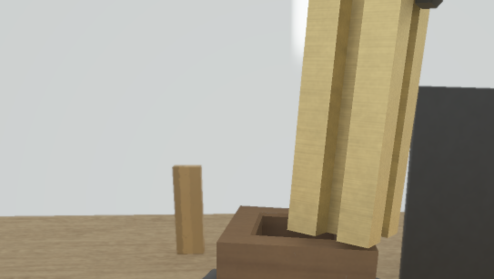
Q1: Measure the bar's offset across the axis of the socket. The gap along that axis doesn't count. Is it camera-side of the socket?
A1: Yes.

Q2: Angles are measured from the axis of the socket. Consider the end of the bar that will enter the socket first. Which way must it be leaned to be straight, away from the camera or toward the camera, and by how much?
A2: Away from the camera, 3°

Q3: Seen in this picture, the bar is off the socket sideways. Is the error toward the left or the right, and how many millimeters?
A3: Toward the right, 11.3 mm

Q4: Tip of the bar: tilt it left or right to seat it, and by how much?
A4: Right by 2°

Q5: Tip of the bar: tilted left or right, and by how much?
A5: Left by 2°

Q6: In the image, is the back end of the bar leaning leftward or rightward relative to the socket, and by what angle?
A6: Rightward, 2°
